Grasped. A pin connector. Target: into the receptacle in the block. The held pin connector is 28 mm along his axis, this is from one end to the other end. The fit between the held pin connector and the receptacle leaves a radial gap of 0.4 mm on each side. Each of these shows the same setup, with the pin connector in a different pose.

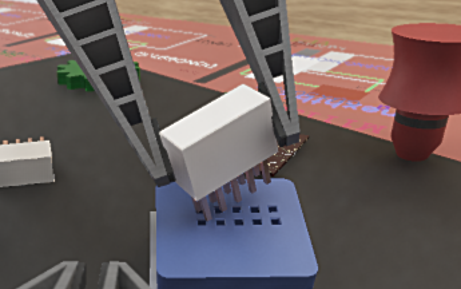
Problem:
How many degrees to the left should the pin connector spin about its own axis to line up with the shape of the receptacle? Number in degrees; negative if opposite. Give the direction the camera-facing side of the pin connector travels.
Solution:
29
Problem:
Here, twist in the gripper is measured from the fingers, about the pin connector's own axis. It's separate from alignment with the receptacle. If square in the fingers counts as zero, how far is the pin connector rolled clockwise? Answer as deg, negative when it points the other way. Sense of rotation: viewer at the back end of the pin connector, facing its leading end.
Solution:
-21

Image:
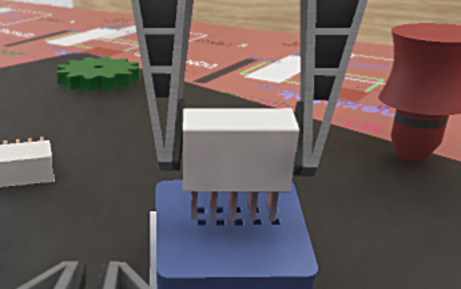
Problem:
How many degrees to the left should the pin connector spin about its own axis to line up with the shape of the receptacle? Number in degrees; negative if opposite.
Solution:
-3
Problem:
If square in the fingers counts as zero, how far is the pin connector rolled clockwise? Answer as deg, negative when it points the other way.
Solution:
-6

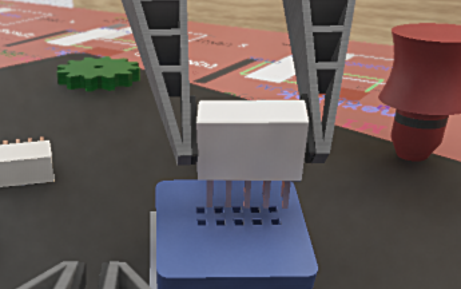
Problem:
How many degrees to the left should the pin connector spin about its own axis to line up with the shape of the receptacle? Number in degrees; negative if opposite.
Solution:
-6
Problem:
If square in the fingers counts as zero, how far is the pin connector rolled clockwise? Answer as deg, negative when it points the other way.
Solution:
7

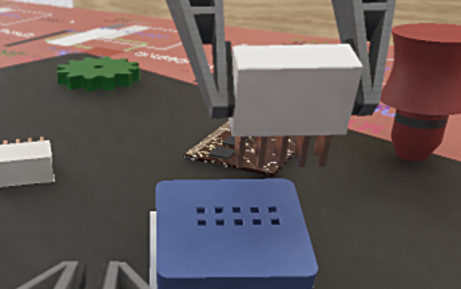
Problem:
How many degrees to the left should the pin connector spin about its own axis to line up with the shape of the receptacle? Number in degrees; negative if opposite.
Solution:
0
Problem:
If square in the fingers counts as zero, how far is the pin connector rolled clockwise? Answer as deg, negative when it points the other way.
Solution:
0

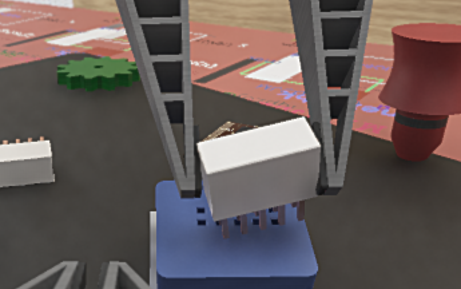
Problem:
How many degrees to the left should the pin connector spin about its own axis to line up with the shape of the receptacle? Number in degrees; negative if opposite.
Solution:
9
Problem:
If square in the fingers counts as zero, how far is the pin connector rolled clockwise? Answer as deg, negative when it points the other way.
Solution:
-9

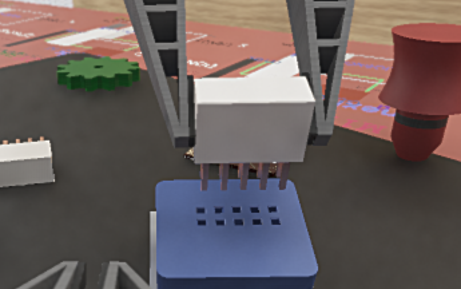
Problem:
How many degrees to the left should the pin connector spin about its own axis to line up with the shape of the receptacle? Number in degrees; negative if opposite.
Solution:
0
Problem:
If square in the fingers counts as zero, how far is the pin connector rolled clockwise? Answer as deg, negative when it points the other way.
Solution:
0

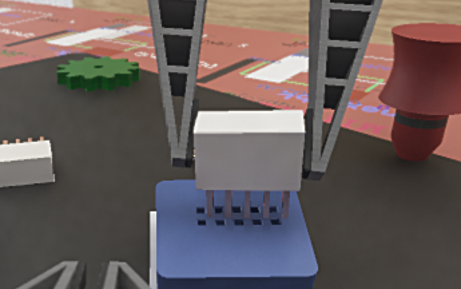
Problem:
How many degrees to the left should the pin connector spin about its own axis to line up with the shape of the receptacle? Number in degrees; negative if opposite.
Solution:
-9
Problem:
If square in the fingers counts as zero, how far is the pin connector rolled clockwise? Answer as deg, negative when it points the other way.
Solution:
1

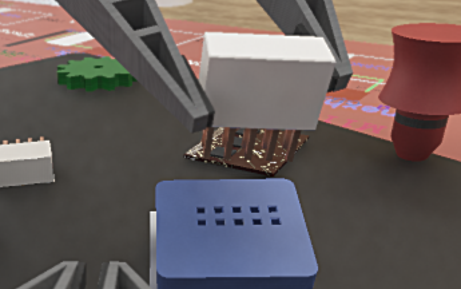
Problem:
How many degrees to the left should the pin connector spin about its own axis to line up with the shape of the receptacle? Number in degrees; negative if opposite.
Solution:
1
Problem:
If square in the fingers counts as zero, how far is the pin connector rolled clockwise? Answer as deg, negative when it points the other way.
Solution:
19
